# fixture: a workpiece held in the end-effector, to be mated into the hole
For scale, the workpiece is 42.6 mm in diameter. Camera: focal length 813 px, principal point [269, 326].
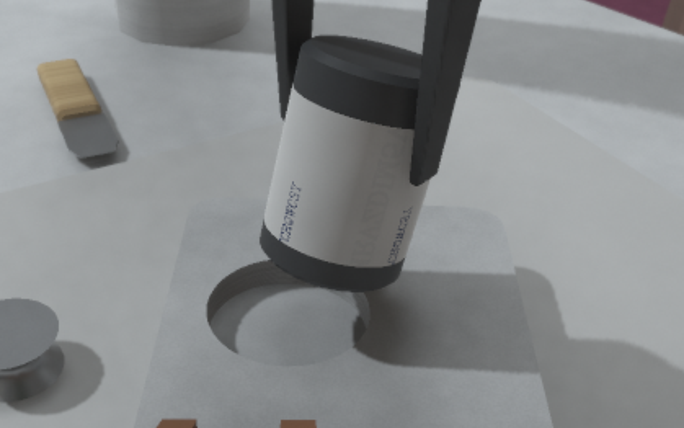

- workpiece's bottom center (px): [328, 259]
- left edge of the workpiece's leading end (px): [265, 245]
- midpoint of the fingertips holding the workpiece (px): [354, 148]
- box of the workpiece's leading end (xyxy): [265, 230, 391, 292]
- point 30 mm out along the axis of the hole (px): [289, 228]
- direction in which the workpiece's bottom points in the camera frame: [-0.20, 0.84, 0.50]
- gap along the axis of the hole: 17 mm
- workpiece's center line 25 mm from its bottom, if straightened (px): [333, 187]
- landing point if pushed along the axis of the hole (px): [325, 303]

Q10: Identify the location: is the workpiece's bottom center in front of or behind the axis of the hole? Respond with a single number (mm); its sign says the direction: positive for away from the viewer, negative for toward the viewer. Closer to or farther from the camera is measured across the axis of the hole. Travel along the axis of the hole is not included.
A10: 3

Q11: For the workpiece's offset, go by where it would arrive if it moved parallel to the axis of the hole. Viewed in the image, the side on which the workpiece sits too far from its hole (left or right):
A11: Right

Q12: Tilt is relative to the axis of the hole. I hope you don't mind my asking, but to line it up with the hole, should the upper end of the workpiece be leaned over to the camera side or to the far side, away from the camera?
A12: Camera side

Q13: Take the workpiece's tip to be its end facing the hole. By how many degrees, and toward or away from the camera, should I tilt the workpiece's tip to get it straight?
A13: 12 degrees, away from the camera.

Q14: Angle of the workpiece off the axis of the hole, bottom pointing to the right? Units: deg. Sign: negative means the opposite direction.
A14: -11
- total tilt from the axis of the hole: 16°
